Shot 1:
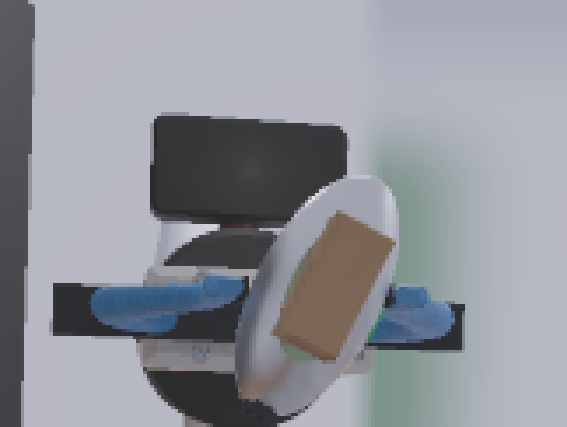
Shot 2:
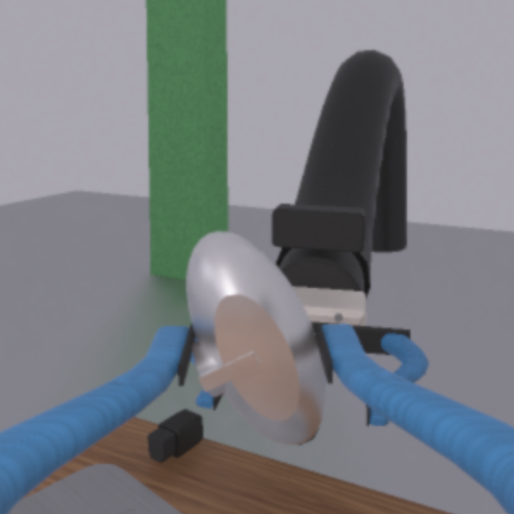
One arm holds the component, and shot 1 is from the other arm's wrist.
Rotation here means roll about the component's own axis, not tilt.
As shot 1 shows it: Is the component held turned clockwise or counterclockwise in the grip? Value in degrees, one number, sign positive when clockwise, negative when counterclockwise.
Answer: 25
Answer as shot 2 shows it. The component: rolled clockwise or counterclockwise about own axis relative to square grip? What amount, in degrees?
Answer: Counterclockwise, 25 degrees
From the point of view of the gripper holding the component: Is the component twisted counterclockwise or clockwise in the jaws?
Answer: Counterclockwise
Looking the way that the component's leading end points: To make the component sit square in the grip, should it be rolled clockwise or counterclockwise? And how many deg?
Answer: Clockwise, 25 degrees
